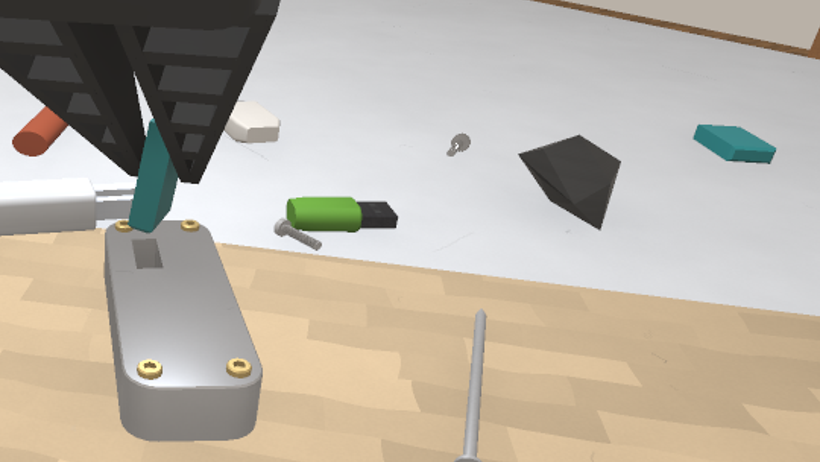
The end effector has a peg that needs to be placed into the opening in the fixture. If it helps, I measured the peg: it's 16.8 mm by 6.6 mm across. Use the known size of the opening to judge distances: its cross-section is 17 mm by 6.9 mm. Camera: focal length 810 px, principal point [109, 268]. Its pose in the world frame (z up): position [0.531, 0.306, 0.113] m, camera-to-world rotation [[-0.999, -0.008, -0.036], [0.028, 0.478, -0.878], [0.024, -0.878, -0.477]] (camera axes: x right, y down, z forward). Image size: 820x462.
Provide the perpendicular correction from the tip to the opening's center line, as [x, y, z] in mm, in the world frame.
[0.1, 0.0, 0.0]
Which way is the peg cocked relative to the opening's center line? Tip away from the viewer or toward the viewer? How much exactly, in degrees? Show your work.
If it were straight, the peg would be seen about 65° from end-on
It's seen about 66° from end-on
Its tail end leans 66 - 65 = 1° away from the viewer, so its tip points toward the viewer
=> 1° toward
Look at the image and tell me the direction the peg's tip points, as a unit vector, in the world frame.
[0.16, 0.00, -0.99]
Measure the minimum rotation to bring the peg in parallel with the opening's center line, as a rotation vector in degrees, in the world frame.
[0, 9, 0]
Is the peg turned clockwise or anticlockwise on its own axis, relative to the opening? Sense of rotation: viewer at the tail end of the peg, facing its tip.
clockwise
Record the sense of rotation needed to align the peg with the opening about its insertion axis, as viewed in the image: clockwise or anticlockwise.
anticlockwise
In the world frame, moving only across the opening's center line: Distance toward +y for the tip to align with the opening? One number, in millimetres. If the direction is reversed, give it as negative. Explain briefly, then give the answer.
Move to the right ≈ -0.1 mm, along [-1.00, 0.09, 0.00]
Move away from the viewer ≈ 0.0 mm, along [-0.09, -1.00, 0.00]
y: -0.1 × 0.09 + 0.0 × -1.0 = 0.0 mm
=> 0.0
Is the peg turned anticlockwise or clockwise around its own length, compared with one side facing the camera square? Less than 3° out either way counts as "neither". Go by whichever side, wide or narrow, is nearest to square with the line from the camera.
clockwise
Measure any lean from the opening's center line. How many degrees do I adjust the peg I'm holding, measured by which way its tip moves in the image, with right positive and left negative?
9°
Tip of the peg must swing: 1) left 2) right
2
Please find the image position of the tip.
[148, 221]
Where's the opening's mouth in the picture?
[146, 253]
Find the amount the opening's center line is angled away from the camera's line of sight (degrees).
63
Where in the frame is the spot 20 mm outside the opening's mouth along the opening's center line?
[150, 183]
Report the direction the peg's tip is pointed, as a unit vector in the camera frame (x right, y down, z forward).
[-0.18, 0.87, 0.47]
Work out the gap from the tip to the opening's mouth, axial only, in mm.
9.4
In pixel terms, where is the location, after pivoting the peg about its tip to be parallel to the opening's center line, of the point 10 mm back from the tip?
[150, 185]
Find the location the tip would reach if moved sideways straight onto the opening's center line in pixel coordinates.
[148, 221]
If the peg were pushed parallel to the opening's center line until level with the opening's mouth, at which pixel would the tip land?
[147, 253]
